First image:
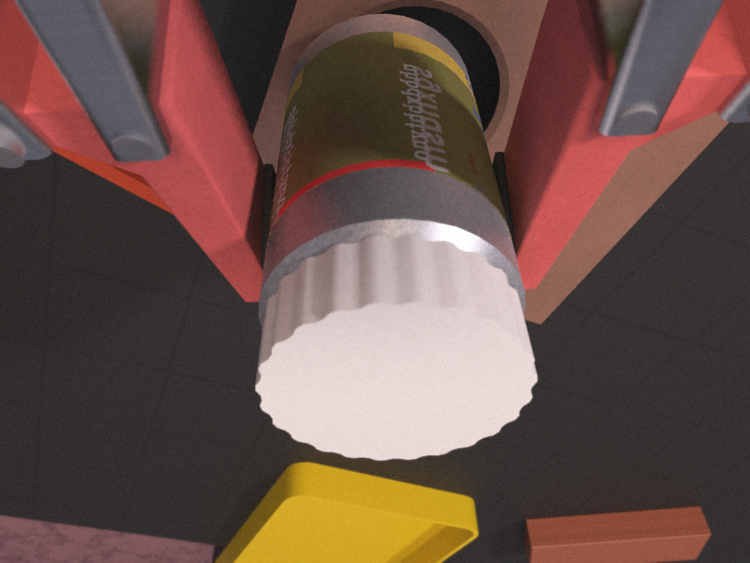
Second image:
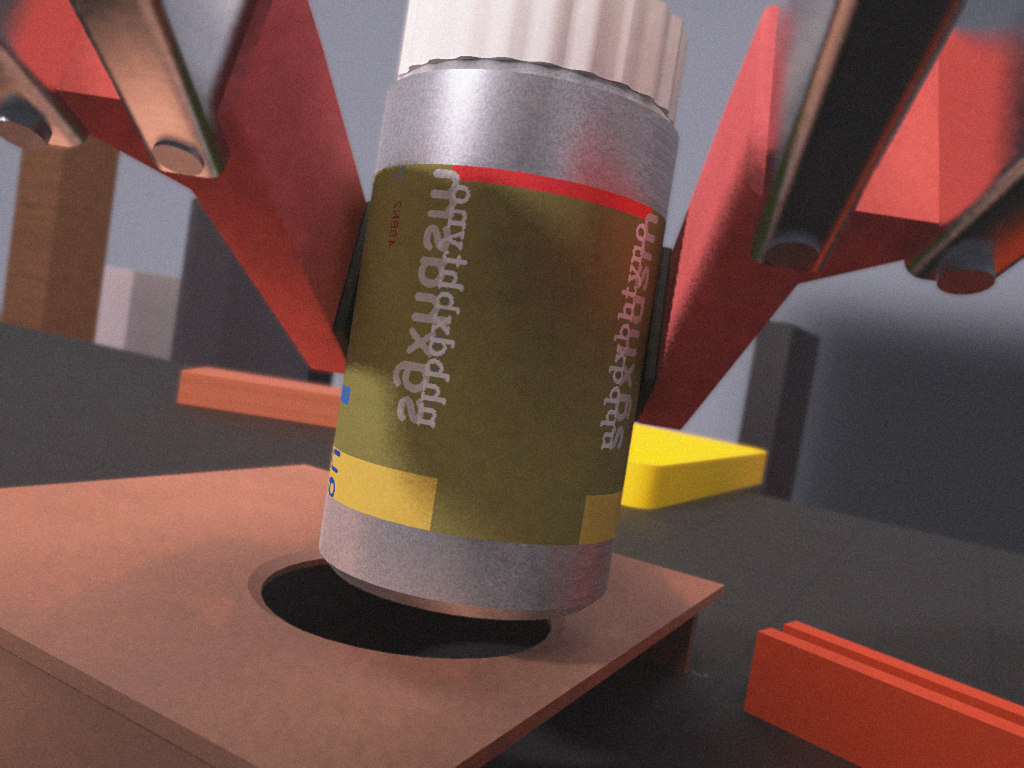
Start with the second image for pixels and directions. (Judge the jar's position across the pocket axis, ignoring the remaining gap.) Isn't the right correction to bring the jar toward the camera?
No

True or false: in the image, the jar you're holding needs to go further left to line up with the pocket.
True
